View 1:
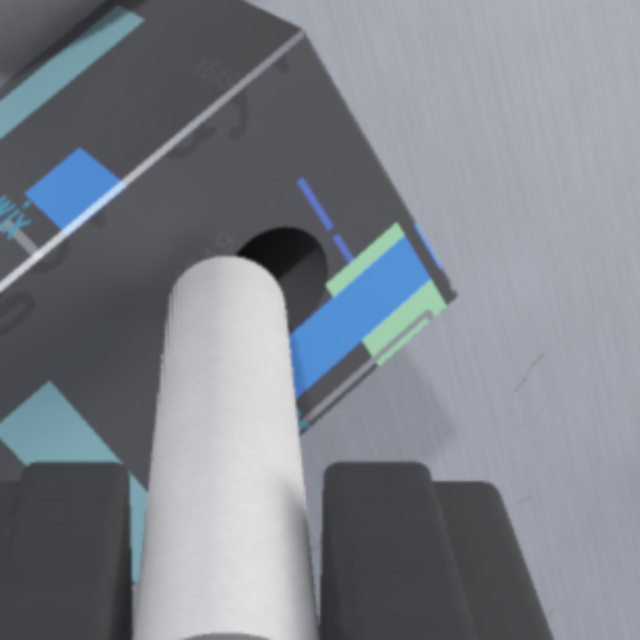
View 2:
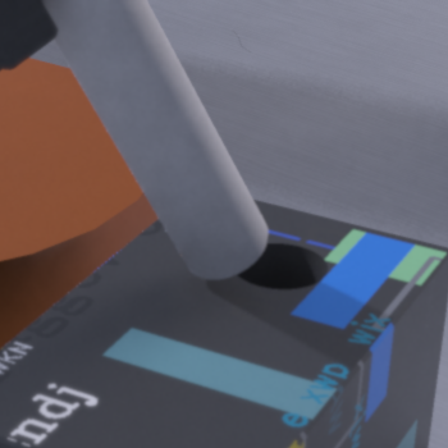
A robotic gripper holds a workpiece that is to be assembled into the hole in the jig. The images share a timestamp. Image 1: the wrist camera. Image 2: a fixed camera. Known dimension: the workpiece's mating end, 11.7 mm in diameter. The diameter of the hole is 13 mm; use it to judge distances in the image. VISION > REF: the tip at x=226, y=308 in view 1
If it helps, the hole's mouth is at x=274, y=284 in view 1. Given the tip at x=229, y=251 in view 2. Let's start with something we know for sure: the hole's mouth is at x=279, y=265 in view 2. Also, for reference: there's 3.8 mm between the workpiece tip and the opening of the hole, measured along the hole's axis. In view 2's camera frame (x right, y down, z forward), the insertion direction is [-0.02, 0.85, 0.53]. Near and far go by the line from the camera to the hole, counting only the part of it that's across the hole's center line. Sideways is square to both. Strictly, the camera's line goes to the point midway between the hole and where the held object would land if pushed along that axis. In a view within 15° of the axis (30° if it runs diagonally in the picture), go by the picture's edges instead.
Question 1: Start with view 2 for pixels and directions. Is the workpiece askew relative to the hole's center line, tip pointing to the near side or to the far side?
far side

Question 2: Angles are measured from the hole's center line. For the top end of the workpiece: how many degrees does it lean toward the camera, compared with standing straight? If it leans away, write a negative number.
+11.7°

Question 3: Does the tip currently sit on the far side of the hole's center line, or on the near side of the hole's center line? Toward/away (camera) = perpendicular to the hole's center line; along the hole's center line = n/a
near side

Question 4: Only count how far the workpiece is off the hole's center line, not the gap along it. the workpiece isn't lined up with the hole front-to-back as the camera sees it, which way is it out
forward, toward the camera

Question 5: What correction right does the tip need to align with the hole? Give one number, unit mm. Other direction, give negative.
+6.7

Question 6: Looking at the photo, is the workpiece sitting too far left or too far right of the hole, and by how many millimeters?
Too far left, 6.7 mm
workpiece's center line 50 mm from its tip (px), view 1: x=226, y=582
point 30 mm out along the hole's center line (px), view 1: x=442, y=416
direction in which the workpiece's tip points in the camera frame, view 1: [0.00, -0.33, 0.94]
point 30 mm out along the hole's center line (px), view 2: x=293, y=52
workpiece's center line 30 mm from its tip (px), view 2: x=128, y=70
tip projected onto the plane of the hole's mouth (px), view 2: x=228, y=276
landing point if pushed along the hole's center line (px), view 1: x=209, y=293
